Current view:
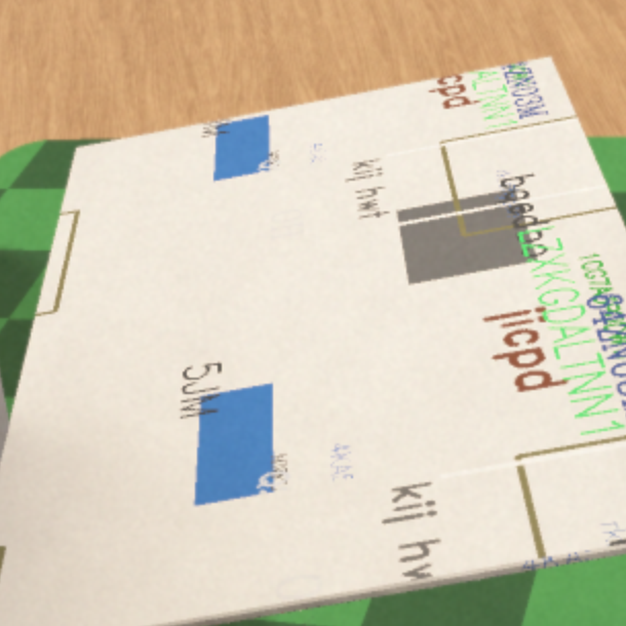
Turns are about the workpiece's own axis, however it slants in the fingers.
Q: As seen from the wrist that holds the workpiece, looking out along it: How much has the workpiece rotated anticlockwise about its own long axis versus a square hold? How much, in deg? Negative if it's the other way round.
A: 7
